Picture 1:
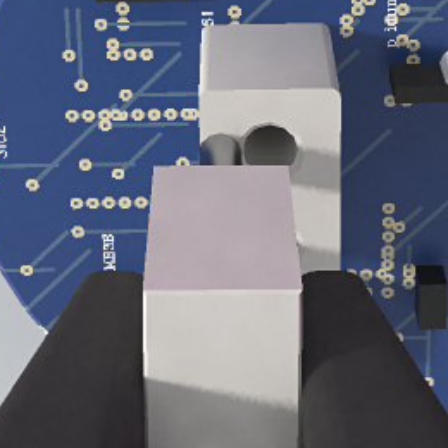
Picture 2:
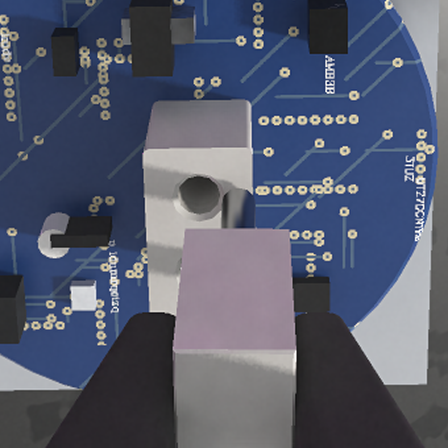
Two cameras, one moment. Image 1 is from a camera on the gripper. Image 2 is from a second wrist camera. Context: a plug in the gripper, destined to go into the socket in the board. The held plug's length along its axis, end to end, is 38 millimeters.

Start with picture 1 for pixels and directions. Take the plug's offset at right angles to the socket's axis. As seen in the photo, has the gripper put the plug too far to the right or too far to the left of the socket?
It has put it too far to the left.

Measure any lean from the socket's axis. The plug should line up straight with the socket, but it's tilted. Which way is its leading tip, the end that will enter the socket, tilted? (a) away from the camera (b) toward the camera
a
